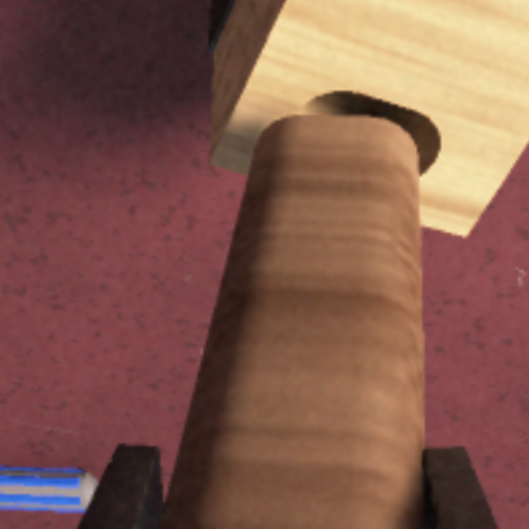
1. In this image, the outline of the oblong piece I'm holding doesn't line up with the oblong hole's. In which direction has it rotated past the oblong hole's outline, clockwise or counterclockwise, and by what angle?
Counterclockwise, 24°.
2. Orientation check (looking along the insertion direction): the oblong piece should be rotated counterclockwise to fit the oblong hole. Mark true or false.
False
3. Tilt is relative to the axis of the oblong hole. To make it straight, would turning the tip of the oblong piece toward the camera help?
Yes
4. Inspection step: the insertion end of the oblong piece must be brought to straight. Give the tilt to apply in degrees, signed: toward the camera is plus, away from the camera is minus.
5°
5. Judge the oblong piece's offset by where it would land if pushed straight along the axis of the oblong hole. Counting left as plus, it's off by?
5 mm
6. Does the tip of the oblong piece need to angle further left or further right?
Further left
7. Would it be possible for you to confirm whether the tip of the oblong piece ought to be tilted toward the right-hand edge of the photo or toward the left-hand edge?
It ought to be tilted toward the left-hand edge.
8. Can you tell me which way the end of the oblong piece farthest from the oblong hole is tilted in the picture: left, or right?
Left
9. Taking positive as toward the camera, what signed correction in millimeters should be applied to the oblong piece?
-5 mm
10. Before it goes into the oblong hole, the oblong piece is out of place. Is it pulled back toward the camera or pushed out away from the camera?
Pulled back
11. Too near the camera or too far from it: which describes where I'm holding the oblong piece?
Too near the camera.
